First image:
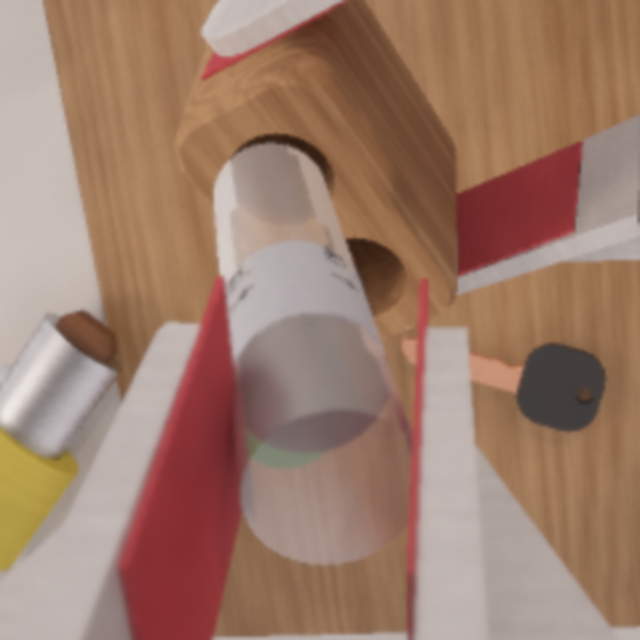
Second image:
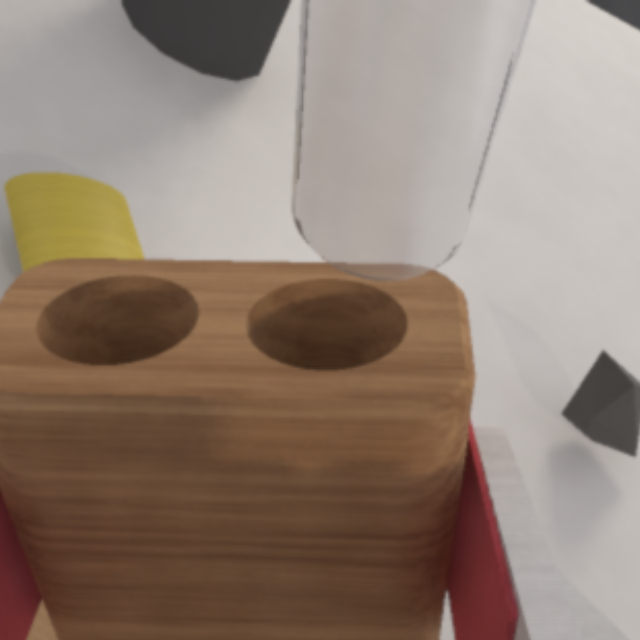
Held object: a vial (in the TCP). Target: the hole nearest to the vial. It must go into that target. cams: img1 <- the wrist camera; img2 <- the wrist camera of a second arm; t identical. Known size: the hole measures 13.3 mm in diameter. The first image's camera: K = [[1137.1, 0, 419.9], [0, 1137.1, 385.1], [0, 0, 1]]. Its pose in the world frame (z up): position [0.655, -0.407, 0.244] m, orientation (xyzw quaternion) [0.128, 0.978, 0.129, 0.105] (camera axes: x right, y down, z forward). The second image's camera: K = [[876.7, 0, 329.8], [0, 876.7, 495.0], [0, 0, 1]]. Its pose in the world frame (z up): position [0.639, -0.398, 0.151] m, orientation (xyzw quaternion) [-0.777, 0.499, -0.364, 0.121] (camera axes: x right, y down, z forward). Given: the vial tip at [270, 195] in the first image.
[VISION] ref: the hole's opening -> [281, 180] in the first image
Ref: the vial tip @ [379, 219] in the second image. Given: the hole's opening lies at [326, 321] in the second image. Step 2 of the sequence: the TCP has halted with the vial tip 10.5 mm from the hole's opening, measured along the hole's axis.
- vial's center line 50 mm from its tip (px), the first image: [318, 419]
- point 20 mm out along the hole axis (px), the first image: [260, 280]
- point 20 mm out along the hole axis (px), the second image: [323, 65]
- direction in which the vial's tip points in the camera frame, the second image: [-0.08, 0.46, 0.88]
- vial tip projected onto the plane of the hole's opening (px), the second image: [375, 341]
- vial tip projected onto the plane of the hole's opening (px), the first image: [280, 146]
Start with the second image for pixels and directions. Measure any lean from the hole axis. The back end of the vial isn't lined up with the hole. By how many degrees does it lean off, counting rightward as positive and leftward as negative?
+5.1°
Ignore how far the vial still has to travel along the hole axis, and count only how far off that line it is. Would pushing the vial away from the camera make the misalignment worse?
No
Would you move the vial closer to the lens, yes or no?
No
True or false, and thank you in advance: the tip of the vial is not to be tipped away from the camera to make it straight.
True
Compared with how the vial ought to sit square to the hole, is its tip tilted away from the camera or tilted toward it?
Away from the camera
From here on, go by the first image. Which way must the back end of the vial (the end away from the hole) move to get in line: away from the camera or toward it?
Away from the camera
